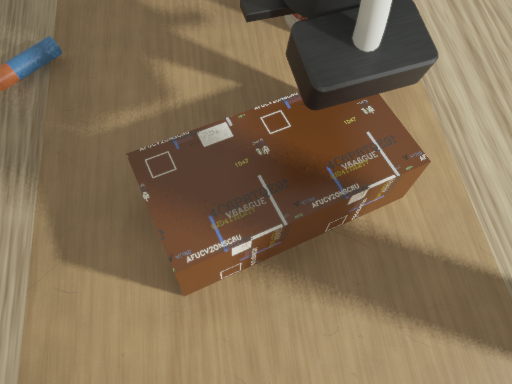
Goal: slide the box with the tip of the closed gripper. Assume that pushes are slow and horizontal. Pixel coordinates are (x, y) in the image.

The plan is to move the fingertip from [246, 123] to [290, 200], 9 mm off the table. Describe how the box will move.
It slides, and turns clockwise by about 15° (seen from above).
